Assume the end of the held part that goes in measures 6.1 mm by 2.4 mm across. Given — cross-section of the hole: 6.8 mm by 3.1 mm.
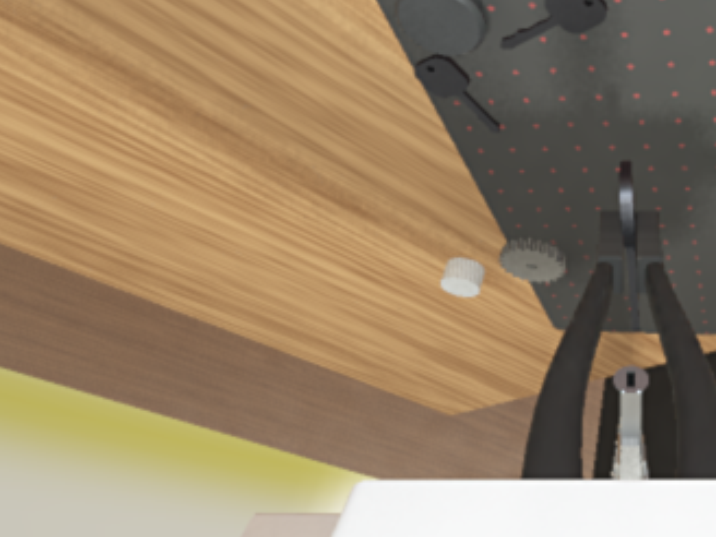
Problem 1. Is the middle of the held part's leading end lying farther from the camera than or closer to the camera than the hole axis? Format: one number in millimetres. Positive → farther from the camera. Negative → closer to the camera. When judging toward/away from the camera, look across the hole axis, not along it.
-4.0

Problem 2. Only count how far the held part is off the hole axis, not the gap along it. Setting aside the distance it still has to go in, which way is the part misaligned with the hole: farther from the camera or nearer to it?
Nearer

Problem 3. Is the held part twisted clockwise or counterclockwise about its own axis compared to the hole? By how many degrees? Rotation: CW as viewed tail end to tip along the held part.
Can't tell exactly from this view: probably between 12.0° clockwise and 25.0° counterclockwise. A closer look or another angle would help.

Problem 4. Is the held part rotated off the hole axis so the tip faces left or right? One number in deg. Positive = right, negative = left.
3.7

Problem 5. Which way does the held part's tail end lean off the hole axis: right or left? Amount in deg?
Left, 3.7°

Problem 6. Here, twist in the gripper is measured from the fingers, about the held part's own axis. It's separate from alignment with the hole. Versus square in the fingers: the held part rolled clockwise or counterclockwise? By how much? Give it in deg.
Can't tell exactly from this view: somewhere between 5.0° clockwise and 32.0° counterclockwise. A closer look or another angle would help.

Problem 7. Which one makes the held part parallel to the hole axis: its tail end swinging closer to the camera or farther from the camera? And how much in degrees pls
Closer, 8.3°

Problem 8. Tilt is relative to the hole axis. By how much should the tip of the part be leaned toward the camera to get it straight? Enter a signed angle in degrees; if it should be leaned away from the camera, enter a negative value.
-8.3°
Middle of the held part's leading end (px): [636, 330]
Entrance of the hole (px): [631, 379]
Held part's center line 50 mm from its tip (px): [626, 184]
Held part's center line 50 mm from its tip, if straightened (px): [637, 194]
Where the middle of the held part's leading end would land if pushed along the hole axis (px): [636, 388]
